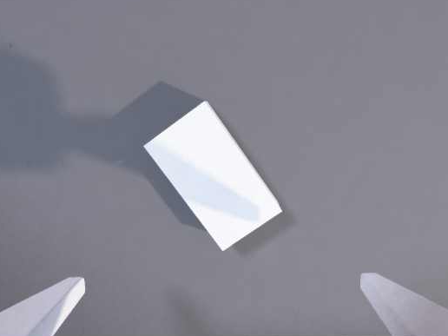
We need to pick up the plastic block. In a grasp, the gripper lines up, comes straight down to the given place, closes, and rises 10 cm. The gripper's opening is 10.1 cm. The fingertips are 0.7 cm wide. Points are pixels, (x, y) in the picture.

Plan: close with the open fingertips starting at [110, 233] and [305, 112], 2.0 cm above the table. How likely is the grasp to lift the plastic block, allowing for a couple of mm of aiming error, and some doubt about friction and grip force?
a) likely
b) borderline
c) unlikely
b
